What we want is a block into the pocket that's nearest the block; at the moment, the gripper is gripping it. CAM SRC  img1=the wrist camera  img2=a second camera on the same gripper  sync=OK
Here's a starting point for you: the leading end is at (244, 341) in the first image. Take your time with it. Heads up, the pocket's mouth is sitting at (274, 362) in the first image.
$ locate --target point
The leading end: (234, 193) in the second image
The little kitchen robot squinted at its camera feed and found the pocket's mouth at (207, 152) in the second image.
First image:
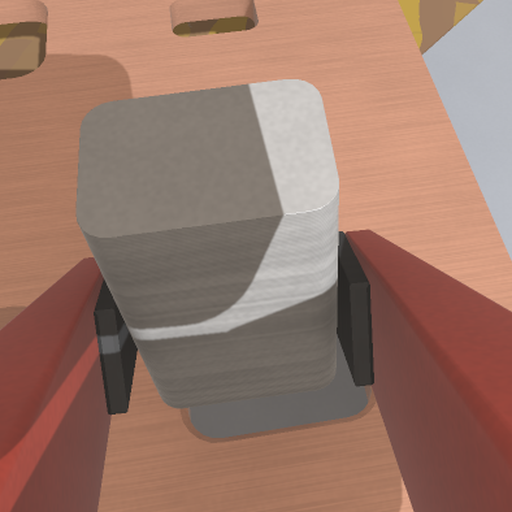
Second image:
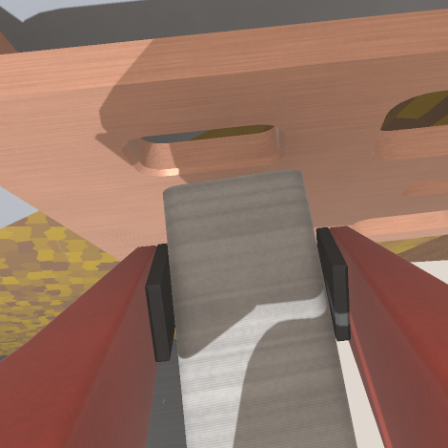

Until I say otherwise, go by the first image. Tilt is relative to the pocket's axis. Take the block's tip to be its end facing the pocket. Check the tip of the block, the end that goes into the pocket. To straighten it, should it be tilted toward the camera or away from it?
Toward the camera

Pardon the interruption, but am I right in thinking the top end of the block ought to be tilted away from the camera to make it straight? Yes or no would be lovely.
Yes
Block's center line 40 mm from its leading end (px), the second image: (268, 425)
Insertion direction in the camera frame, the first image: [0.01, 0.67, 0.74]
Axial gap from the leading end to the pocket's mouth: 9 mm
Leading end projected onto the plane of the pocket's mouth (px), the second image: (230, 149)

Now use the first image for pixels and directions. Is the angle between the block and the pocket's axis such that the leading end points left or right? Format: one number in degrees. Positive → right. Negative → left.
3

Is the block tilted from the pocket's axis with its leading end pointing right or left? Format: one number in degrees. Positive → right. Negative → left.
3

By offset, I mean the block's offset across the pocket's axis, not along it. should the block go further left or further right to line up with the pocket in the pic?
further right

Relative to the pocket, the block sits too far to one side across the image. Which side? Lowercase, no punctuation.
left

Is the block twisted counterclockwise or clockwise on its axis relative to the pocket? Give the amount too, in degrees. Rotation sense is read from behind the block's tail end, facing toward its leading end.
Clockwise, 3°
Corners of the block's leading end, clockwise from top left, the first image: (156, 300), (321, 278), (340, 387), (159, 411)
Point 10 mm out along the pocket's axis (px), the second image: (211, 202)
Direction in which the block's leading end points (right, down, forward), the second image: [-0.16, -0.91, 0.38]
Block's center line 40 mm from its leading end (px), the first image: (210, 183)

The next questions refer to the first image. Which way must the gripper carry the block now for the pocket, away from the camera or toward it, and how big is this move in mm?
Away from the camera, 1 mm.

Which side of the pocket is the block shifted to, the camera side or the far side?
The camera side, 1 mm.
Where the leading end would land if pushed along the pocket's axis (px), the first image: (246, 369)
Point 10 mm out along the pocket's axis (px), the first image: (274, 330)

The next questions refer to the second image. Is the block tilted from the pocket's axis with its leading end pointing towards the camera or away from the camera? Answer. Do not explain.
Away

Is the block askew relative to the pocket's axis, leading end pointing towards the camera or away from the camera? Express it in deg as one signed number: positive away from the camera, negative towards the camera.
3
